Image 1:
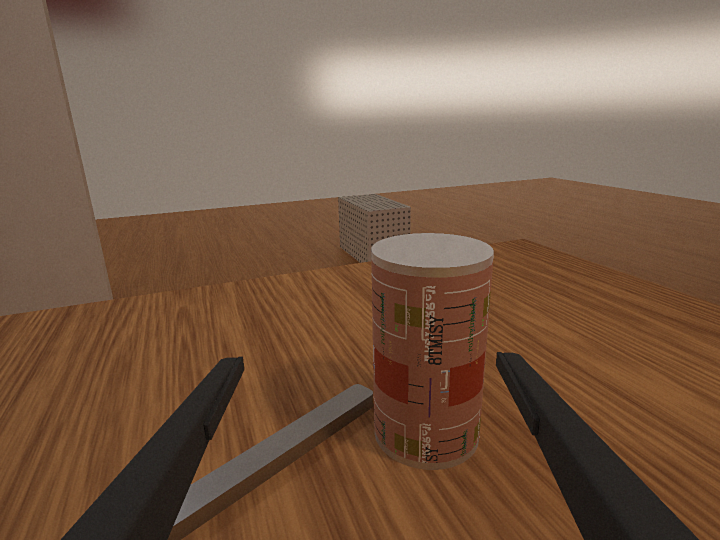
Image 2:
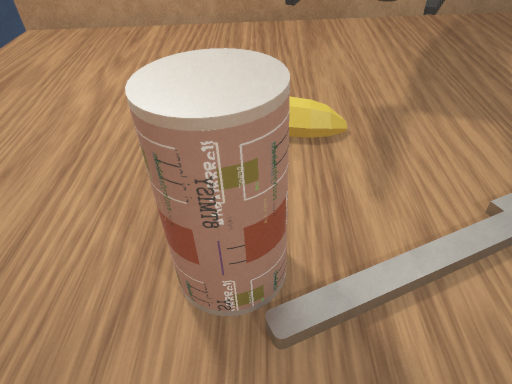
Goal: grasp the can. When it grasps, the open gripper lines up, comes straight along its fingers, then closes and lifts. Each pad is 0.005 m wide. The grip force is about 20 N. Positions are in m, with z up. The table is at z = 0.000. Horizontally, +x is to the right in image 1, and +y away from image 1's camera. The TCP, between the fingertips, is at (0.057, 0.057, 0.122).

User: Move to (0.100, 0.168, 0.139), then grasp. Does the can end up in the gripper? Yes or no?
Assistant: No

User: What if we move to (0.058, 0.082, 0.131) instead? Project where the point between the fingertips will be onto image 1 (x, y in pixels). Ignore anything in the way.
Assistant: (370, 299)

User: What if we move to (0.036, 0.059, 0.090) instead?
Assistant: (305, 444)
